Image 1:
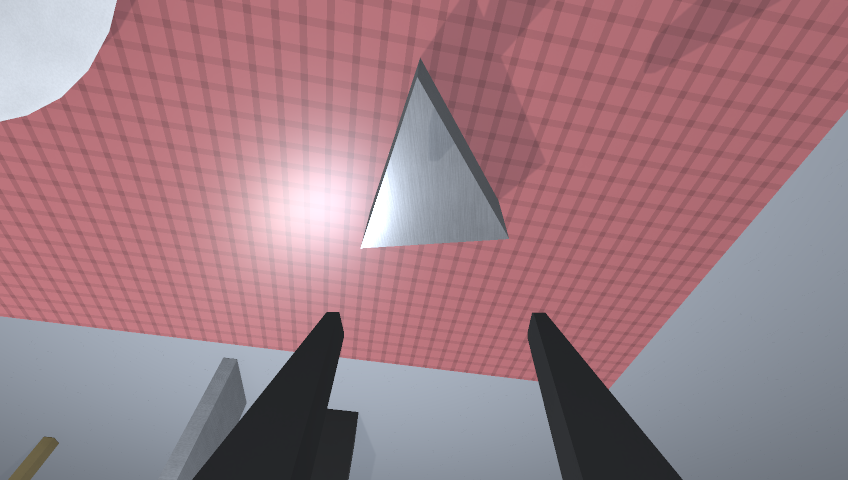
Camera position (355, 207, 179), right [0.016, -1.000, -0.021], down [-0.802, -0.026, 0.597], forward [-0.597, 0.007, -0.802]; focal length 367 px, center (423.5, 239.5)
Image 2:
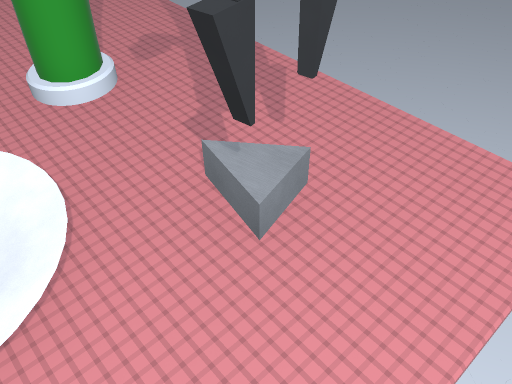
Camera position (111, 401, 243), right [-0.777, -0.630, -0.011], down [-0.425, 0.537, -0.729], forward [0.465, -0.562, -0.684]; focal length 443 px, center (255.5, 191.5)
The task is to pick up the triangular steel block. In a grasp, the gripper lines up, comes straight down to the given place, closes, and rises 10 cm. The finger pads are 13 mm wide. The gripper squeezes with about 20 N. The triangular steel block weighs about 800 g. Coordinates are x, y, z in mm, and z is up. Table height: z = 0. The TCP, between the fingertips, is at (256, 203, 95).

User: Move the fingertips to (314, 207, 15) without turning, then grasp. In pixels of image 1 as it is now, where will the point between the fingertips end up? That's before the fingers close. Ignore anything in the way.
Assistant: (428, 86)

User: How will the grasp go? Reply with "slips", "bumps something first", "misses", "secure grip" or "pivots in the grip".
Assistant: slips

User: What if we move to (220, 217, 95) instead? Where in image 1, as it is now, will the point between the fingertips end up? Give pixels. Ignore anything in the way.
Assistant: (397, 381)

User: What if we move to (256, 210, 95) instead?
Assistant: (414, 322)
